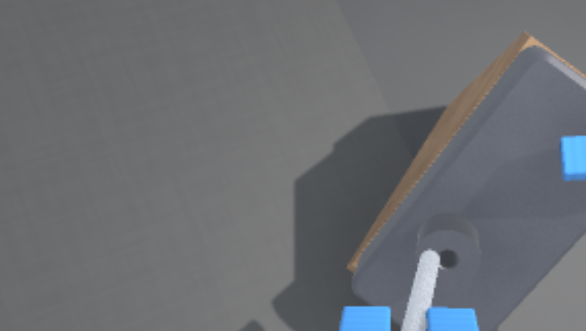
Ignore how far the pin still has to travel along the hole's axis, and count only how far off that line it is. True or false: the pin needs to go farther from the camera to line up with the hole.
True

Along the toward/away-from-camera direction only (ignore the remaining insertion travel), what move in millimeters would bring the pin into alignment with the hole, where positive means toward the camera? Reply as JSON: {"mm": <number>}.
{"mm": -3.7}

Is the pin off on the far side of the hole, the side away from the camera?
No

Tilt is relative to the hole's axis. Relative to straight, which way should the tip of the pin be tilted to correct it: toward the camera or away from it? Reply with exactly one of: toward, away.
away

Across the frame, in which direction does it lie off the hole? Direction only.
left

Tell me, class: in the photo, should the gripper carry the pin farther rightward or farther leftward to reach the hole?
It should carry it farther rightward.

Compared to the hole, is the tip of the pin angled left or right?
Right.

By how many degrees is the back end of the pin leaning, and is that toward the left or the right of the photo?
4°, toward the left.

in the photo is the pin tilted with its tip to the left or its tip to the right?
right
